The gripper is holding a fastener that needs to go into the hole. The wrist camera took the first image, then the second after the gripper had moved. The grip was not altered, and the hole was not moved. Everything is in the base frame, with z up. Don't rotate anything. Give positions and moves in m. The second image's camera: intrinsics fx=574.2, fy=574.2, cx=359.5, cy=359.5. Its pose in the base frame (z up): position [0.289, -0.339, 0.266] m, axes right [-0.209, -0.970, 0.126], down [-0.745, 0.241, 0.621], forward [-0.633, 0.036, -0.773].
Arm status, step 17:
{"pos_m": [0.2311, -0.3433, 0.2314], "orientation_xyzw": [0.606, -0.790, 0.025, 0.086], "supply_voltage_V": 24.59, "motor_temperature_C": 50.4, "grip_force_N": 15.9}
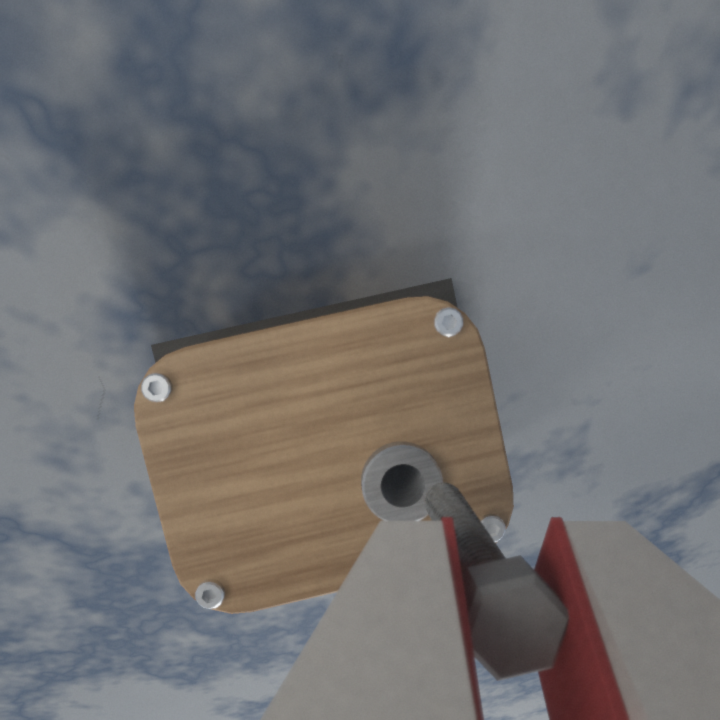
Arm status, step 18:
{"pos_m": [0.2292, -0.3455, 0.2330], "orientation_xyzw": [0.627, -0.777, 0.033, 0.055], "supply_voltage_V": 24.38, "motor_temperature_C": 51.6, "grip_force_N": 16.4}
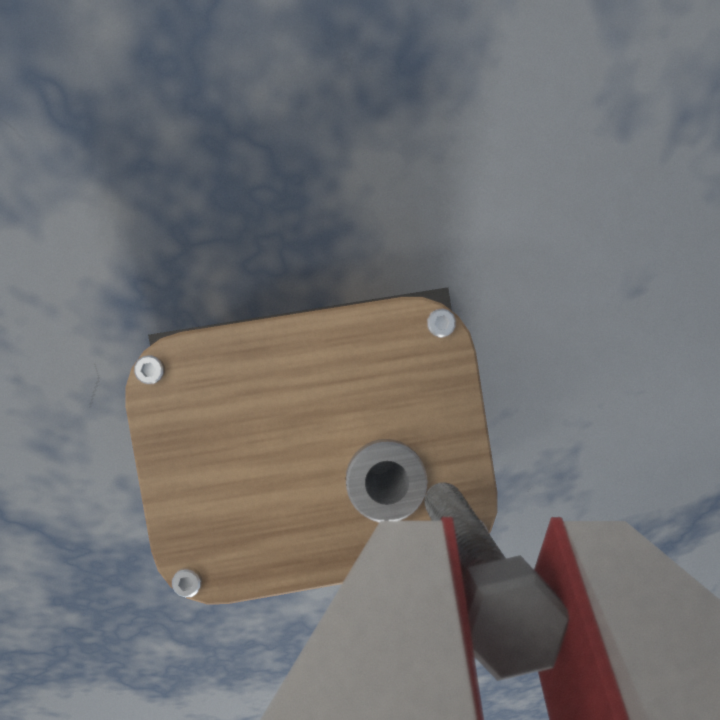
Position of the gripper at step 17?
[0.2311, -0.3433, 0.2314]
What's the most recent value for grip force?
16.4 N
